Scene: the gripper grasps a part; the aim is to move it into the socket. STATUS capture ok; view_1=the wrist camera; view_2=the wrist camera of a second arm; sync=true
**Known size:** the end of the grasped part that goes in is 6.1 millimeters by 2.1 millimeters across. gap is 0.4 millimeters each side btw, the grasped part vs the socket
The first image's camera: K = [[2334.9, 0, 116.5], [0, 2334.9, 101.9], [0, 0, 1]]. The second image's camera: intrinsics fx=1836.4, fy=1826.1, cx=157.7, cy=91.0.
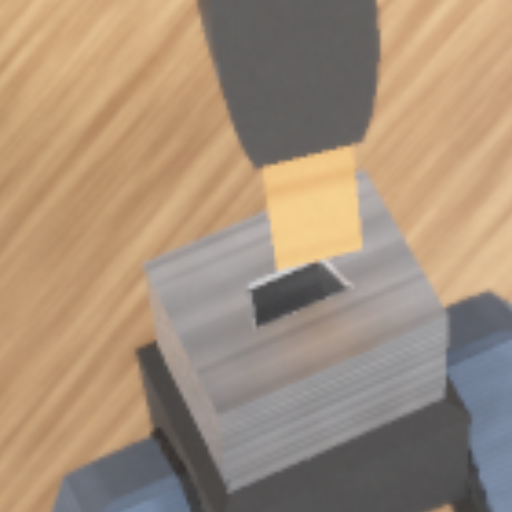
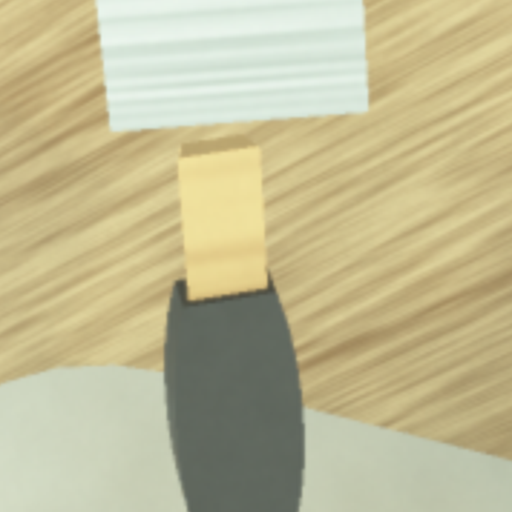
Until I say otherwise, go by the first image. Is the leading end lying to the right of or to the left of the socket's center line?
Right
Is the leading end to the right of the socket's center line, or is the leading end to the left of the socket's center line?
Right
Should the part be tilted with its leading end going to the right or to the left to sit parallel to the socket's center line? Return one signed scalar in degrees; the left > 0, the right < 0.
2
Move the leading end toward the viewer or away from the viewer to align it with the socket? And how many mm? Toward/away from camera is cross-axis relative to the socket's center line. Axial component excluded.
Toward, 0.7 mm
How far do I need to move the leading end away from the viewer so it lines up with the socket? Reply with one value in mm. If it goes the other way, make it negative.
-0.7
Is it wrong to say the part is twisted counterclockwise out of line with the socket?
Yes
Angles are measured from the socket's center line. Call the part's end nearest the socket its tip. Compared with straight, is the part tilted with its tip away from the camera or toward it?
It's tilted with its tip toward the camera.
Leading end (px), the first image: (315, 248)
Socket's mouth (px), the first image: (293, 288)
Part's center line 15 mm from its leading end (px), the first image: (299, 112)
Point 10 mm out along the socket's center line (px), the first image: (287, 220)
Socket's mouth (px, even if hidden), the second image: (237, 86)
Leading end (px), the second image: (215, 145)
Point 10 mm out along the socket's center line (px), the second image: (247, 210)
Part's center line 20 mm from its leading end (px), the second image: (230, 361)
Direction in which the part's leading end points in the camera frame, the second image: [-0.07, -0.87, -0.50]
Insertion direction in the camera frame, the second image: [-0.09, -0.92, -0.37]
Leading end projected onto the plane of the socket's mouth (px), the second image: (210, 88)
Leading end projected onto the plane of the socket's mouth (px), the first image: (317, 278)
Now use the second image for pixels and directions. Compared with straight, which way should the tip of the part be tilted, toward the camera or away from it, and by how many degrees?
Away from the camera, 8°
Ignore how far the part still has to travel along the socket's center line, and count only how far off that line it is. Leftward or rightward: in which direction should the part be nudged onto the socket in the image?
Rightward
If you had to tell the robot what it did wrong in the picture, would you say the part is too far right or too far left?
I'd say it's too far left.
